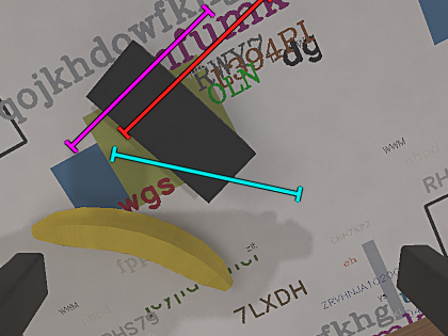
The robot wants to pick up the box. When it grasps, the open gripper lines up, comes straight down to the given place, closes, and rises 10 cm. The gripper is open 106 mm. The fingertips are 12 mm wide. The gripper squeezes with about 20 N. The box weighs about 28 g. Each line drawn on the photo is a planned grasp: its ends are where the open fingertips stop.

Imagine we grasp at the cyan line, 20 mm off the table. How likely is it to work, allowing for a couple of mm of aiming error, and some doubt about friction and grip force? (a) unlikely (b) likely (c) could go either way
a
